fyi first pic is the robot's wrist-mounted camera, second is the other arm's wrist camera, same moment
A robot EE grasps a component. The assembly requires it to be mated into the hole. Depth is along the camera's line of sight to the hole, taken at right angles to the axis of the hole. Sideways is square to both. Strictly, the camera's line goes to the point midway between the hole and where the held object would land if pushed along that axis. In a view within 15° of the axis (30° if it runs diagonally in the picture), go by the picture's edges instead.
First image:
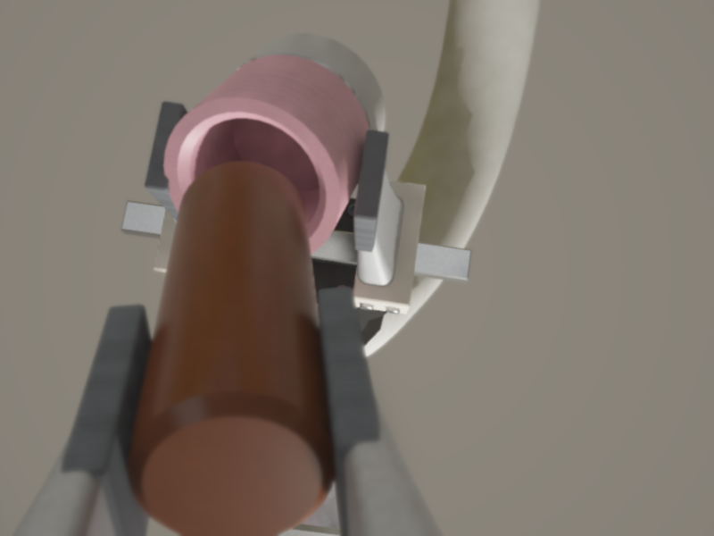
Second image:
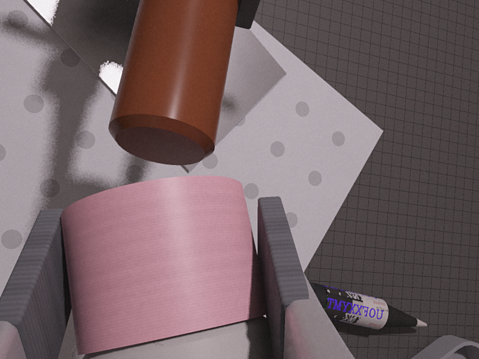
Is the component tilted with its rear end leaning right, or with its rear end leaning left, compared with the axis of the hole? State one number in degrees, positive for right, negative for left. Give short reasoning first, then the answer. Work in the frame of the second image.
Leading end at (160, 147)
30 mm back along its center line: (182, 40)
If it were straight, that would be at (140, 34)
The difference has a component of 41.0 px right
At about 4.02 px/mm, that's 41.0 / 4.02 = 10.2 mm
Its rear end leans asin(10.2 / 30) = 20° that way, so its leading end points left
Answer: 20

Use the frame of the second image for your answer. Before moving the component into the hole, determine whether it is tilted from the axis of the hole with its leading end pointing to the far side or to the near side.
Near side

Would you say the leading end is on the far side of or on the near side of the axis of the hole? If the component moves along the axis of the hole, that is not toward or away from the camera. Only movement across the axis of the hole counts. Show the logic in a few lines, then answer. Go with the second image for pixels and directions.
The second image: leading end at (160, 147), hole at (154, 204)
The first image: leading end at (243, 215), hole at (250, 187)
Let g be the gap along the axis, d the offset away from the second image's camera, and s the offset to the right in the second image
s ≈ 3.4 mm
In the second image it looks 12.8 mm out along the axis: 0.97 g - 0.23 d = 12.8
In the first image it looks 2.4 mm across the axis (right is positive): -0.56 d + 0.83 s = 2.4
Solving: g = 13.4 mm, d = 0.8 mm
Answer: Far side
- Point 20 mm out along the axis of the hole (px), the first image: (214, 232)
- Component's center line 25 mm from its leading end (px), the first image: (240, 279)
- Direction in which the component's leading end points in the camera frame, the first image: [-0.11, -0.50, 0.86]
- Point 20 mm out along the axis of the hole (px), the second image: (141, 122)
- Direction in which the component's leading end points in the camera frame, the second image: [-0.13, 0.93, -0.35]
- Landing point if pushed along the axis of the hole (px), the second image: (170, 202)
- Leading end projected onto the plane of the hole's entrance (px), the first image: (265, 186)

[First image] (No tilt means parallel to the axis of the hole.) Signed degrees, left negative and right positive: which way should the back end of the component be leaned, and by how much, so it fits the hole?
-14°

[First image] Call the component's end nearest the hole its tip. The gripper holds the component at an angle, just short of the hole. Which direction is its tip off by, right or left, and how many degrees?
Left, 14 degrees
